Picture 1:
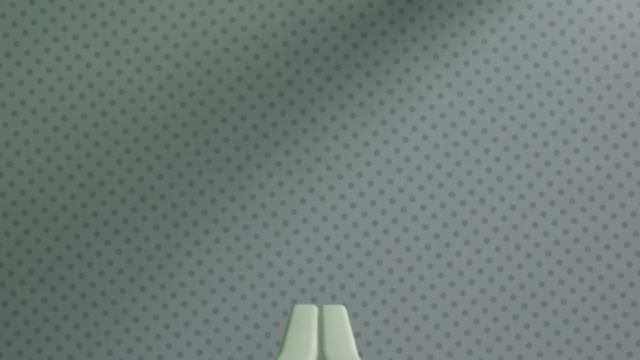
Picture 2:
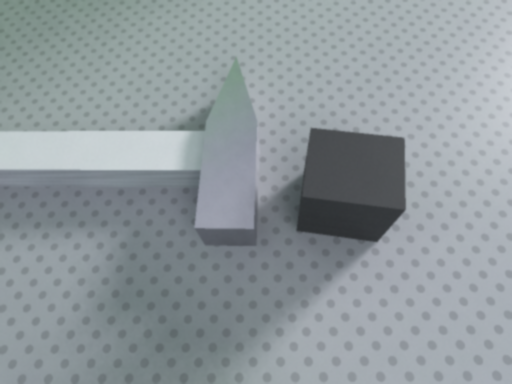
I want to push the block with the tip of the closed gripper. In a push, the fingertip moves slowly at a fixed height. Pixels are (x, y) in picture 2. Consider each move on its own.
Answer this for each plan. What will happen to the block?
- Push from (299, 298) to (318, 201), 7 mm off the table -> It slides, and turns clockwise by about 25° (seen from above).
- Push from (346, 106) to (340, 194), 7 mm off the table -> It slides along with almost no turn.
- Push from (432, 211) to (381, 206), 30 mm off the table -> It slides, and turns clockwise by about 15° (seen from above).
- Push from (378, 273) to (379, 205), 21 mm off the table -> It slides, and turns counterclockwise by about 30° (seen from above).
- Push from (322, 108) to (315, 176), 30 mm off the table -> It slides, and turns counterclockwise by about 40° (seen from above).
